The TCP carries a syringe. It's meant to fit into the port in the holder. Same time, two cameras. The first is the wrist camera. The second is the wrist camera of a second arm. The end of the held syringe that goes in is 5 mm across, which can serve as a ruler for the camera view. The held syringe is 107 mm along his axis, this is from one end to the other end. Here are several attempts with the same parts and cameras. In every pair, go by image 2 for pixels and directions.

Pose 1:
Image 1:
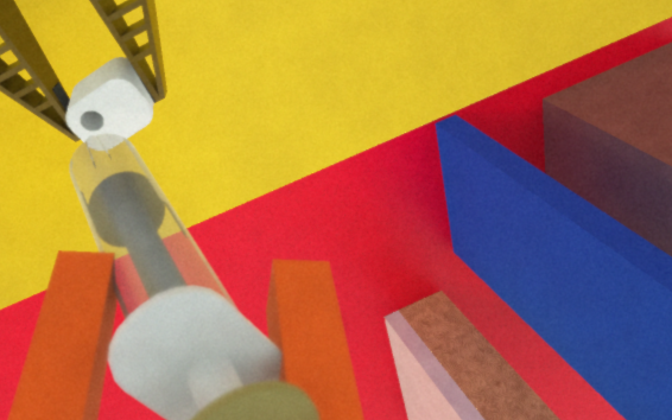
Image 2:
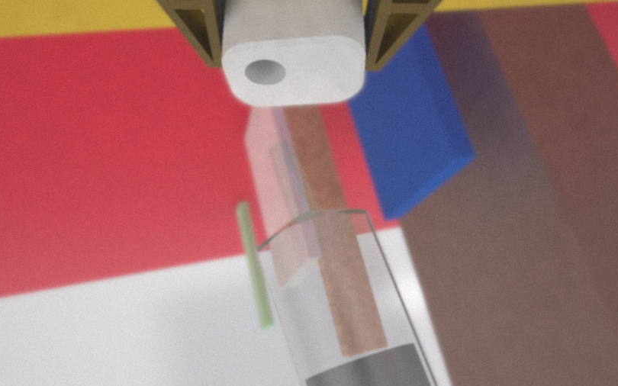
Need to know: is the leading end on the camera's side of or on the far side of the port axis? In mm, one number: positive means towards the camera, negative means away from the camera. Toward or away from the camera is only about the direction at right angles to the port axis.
+1.2

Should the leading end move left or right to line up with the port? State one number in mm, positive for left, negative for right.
+2.8

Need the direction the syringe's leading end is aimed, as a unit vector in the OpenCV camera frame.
[-0.32, -0.91, 0.27]

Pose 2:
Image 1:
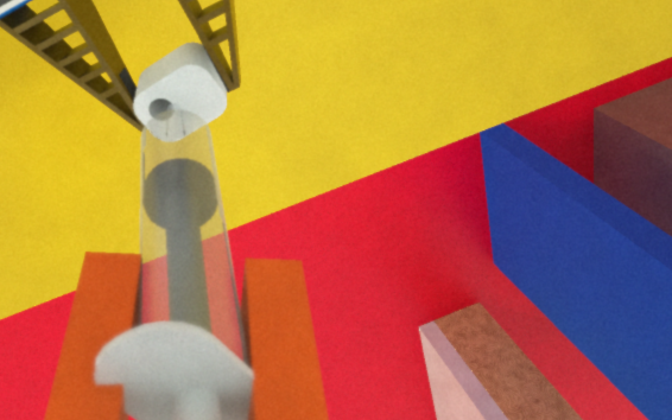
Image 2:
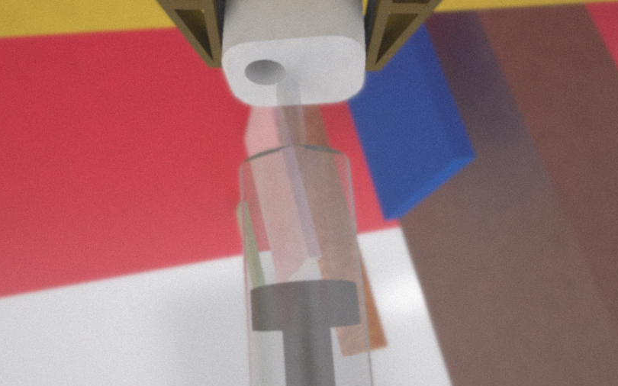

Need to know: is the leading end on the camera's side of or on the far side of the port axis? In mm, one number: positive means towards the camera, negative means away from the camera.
-0.5

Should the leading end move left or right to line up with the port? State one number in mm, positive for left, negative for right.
+4.0

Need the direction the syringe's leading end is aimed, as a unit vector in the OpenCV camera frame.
[-0.06, -0.96, 0.27]

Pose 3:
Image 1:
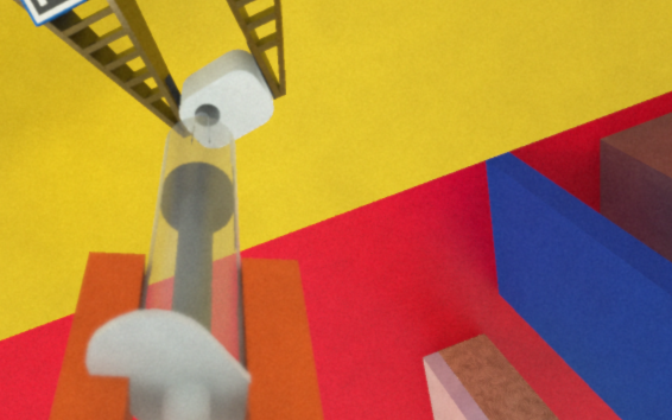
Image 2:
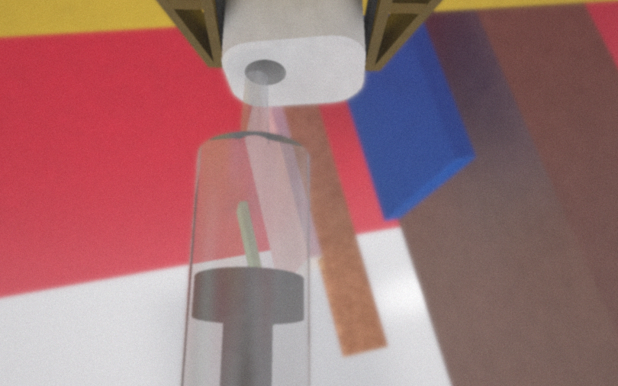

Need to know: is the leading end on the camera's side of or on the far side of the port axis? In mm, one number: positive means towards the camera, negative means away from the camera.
+0.4

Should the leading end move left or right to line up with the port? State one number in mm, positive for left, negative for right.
-1.6

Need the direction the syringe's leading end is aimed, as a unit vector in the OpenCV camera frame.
[0.02, -0.95, 0.31]
